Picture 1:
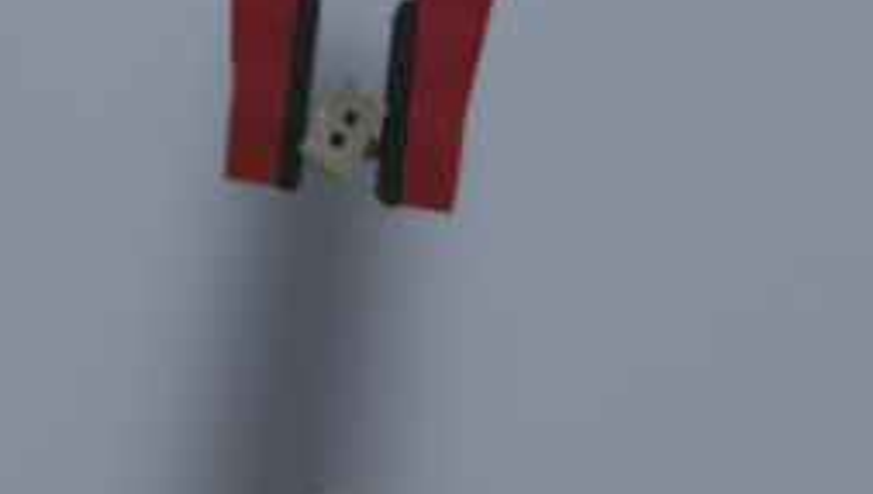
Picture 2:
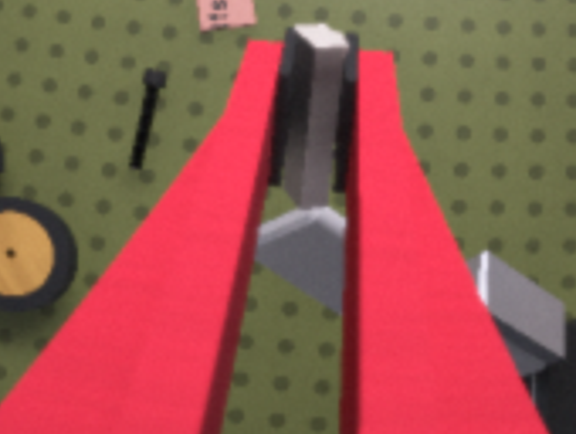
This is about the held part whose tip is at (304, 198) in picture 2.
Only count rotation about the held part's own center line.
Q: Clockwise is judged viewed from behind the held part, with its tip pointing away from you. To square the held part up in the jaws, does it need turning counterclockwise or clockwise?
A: clockwise
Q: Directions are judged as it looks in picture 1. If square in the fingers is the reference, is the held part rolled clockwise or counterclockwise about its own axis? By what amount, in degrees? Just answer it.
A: clockwise, 25.6°
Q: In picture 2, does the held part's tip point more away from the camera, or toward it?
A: away
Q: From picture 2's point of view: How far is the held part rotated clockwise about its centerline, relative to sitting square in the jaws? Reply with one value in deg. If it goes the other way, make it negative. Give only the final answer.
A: -25.6
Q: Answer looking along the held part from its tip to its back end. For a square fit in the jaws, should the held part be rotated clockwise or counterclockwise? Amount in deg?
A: counterclockwise, 25.6°
